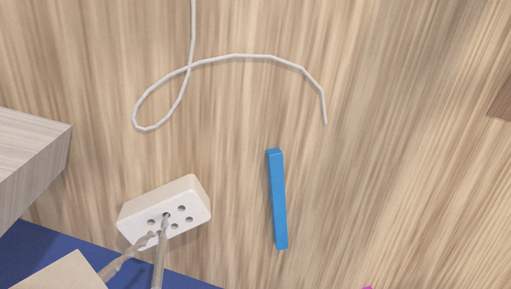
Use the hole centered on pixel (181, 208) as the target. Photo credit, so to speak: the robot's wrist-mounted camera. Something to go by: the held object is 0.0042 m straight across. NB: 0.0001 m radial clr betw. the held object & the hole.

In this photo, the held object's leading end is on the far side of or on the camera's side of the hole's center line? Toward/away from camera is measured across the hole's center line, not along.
camera's side
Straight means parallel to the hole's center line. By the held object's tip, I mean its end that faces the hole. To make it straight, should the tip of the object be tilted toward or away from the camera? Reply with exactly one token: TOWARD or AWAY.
TOWARD
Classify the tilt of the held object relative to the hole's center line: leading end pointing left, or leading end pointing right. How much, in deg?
right, 17.0°
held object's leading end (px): (152, 233)
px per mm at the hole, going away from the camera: 1.5
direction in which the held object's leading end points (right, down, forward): [0.00, -0.02, 1.00]
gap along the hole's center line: 22.8 mm
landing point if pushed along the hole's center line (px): (158, 203)
